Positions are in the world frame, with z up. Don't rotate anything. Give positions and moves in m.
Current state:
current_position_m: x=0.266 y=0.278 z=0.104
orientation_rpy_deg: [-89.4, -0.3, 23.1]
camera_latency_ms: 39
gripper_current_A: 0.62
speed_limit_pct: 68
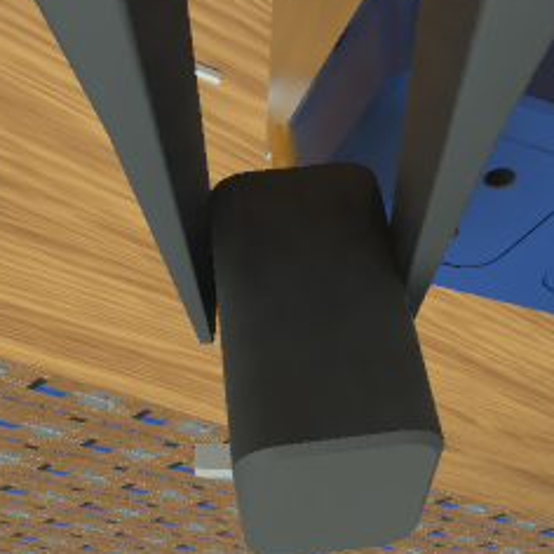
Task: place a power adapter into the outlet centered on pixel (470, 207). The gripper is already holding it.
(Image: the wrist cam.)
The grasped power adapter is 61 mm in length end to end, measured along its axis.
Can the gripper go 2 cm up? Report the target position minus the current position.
x=0.000 y=0.000 z=0.020

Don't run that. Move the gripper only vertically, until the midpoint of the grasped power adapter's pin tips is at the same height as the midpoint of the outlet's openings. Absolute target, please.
x=0.266 y=0.278 z=0.102
